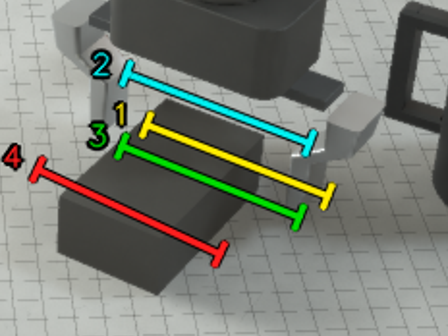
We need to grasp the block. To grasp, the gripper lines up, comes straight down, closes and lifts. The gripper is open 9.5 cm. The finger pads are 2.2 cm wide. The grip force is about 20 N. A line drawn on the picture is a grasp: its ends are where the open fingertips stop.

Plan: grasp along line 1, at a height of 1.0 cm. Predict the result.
It's held firmly, and lifts cleanly.
